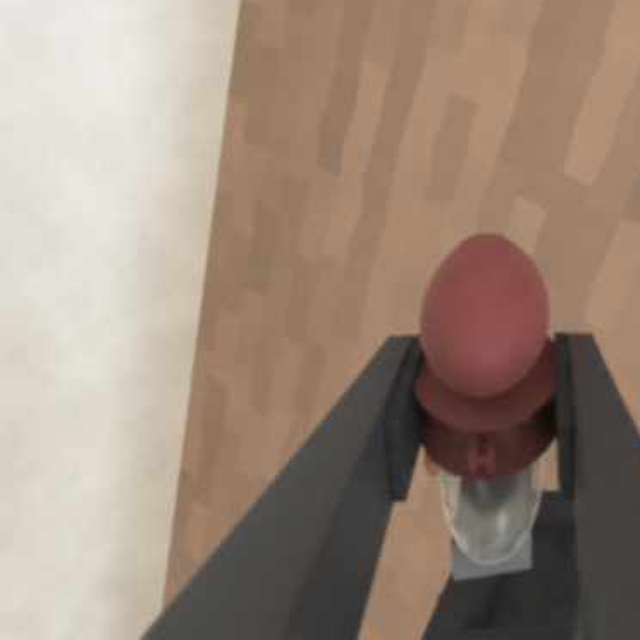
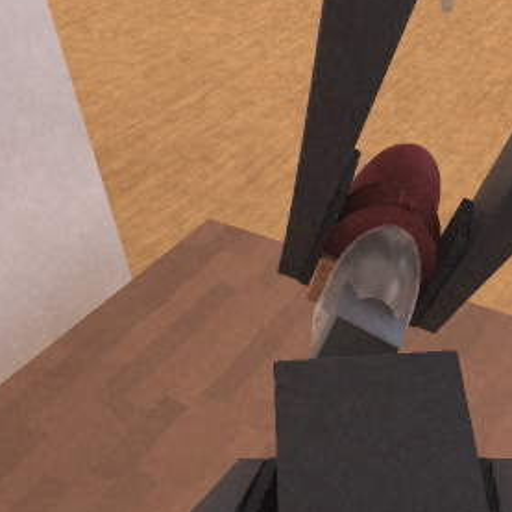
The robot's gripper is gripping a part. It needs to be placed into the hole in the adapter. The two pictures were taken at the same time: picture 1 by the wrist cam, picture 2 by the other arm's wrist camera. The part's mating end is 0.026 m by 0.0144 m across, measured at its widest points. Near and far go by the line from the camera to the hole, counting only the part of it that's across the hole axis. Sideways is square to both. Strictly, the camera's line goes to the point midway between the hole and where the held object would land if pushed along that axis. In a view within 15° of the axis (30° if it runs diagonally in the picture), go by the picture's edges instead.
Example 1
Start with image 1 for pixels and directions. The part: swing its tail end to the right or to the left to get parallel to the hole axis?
left
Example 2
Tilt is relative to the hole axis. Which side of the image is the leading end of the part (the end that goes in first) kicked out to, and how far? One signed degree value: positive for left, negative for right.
17°
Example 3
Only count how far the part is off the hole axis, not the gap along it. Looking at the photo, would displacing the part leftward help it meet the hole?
No
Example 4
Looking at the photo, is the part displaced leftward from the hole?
Yes
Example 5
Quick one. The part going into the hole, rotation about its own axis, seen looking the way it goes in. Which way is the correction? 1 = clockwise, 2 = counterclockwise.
1
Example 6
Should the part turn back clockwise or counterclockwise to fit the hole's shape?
clockwise
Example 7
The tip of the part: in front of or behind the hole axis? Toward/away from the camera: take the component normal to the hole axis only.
behind
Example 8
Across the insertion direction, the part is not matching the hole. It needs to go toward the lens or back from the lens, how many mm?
Toward the lens, 3 mm.
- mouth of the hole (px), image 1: (525, 564)
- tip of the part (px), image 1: (496, 530)
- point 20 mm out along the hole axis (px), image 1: (493, 493)
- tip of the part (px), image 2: (350, 365)
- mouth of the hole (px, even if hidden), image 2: (372, 403)
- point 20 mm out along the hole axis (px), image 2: (362, 320)
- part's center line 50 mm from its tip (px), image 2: (386, 216)
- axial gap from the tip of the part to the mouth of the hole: 0.009 m
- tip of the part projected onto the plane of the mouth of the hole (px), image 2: (354, 405)
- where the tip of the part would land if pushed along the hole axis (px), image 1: (511, 562)
